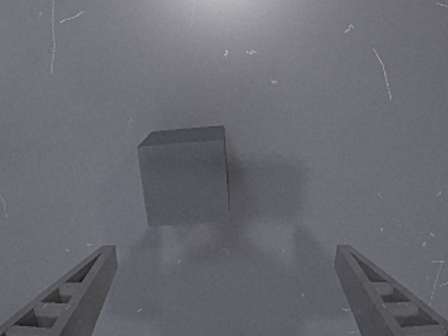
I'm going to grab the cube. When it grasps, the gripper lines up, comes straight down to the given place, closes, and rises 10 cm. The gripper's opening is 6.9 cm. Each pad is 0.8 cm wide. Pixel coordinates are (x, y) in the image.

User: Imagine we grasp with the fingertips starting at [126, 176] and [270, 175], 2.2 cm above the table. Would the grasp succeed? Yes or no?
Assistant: Yes
